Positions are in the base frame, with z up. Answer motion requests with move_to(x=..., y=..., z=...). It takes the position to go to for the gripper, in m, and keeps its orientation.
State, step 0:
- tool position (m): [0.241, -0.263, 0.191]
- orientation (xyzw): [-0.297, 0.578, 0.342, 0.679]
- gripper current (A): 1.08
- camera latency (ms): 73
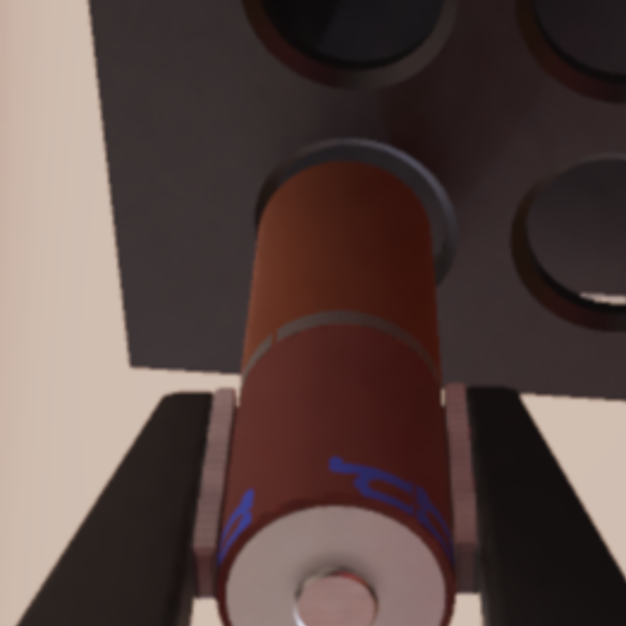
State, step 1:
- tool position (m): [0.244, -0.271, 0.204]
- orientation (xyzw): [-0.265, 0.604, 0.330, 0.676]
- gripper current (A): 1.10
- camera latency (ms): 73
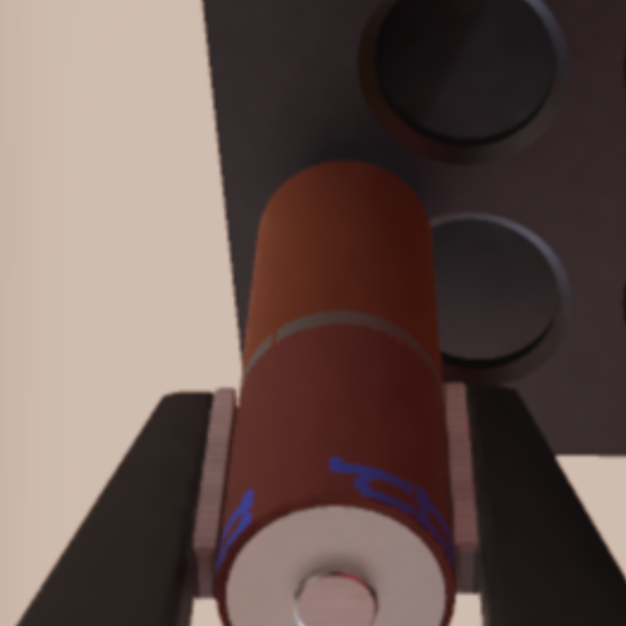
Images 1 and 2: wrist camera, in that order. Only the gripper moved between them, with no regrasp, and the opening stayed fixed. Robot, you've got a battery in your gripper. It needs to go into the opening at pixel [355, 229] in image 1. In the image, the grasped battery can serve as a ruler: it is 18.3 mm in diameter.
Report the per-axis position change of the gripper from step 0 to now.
[0.003, -0.008, 0.013]
